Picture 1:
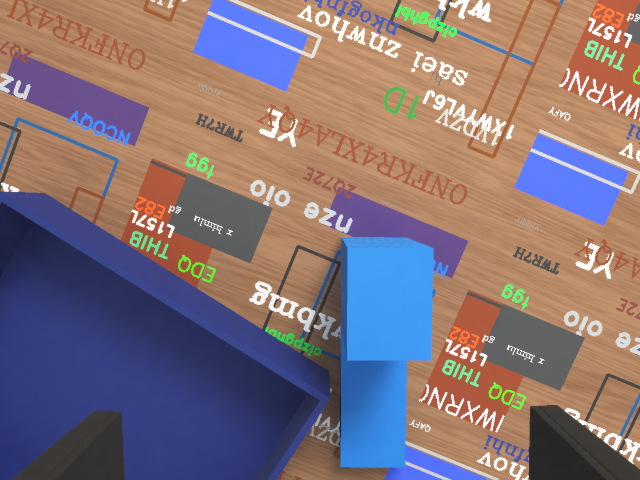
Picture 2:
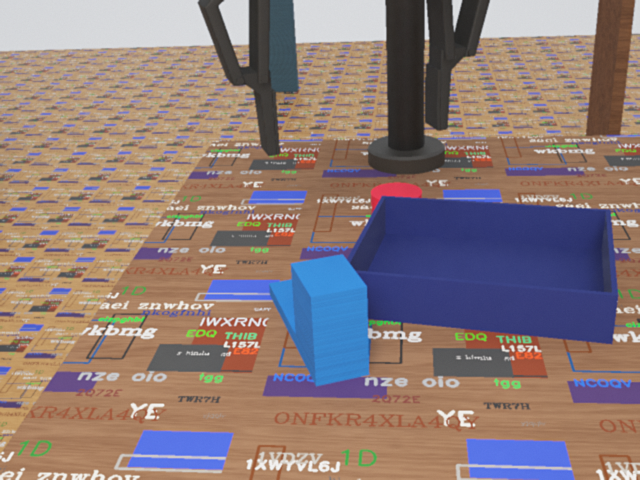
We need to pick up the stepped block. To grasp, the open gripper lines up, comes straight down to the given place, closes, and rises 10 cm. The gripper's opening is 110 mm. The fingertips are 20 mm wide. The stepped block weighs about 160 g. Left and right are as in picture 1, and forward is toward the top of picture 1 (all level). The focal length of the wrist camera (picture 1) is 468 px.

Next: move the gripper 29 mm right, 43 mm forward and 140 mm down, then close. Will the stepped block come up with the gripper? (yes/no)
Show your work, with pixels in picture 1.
Open fingertips: (277, 245) and (472, 242)
Their height above the table: 18 mm
Way in: clear.
The fingers overlap it by 52 mm from their tips.
Width at the pads: 38 mm
Once gripped, the pads press on it head-on.
Weight: about 160 g
Center of mass: (378, 314), 37 mm horizontally from the middle of where it's gripped
The pads can hold that.
Answer: yes

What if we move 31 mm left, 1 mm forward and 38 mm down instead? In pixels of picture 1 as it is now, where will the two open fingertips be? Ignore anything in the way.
(81, 387) and (393, 383)

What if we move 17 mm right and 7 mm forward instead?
(185, 423) and (591, 418)

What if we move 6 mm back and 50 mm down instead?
(179, 394) and (470, 391)
